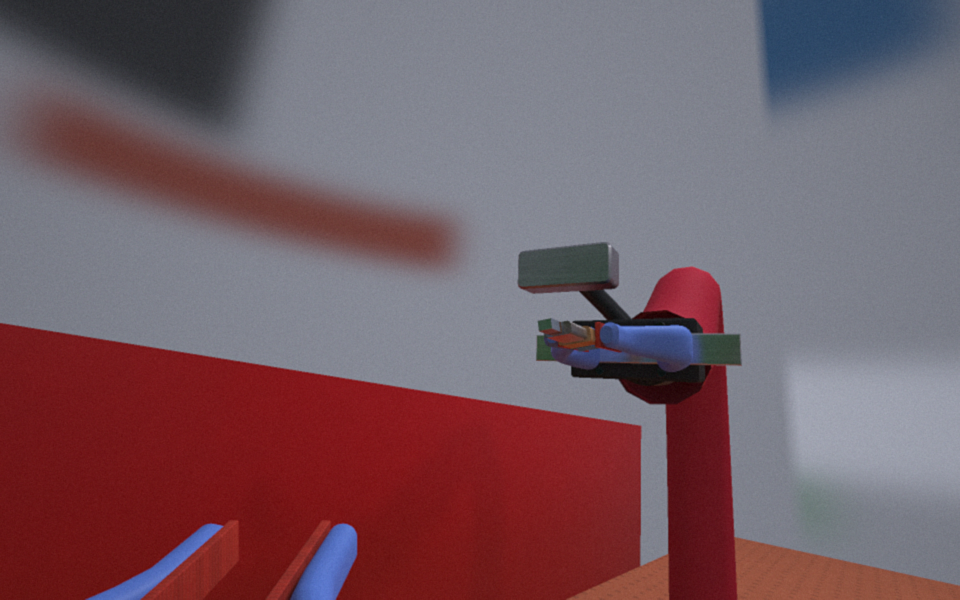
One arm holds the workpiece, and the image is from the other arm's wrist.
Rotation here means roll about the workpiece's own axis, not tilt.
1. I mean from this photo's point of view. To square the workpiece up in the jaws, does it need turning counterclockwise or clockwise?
clockwise
